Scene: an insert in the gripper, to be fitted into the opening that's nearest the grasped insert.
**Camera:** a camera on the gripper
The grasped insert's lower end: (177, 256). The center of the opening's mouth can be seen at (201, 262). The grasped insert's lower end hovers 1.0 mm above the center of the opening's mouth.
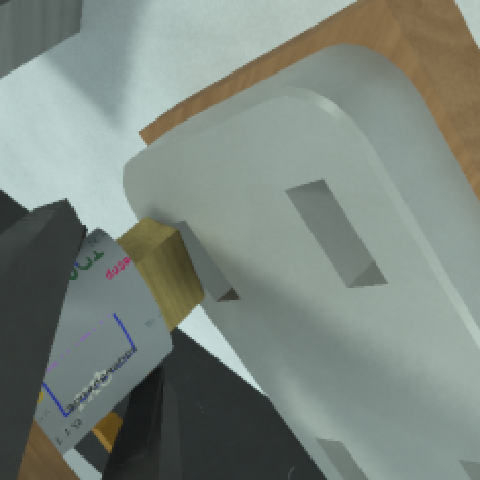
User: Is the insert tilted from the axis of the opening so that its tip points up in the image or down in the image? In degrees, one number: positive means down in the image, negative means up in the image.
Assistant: -1
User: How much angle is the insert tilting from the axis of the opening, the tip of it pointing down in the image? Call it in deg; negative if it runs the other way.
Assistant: -1
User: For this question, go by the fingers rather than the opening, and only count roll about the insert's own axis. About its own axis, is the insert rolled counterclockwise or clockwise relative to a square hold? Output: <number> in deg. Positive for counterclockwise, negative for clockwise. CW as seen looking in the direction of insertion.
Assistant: -11
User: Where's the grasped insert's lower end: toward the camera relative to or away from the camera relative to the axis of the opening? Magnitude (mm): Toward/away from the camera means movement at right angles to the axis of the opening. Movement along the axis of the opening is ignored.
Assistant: away, 4 mm
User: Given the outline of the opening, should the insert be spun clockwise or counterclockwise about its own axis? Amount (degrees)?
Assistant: counterclockwise, 29°
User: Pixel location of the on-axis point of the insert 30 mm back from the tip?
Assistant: (63, 358)
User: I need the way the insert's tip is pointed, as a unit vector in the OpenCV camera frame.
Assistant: [0.62, -0.64, 0.45]
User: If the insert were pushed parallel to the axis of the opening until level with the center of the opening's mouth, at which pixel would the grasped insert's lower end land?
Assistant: (180, 253)
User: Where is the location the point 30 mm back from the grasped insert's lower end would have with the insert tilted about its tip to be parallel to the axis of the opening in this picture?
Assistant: (62, 355)
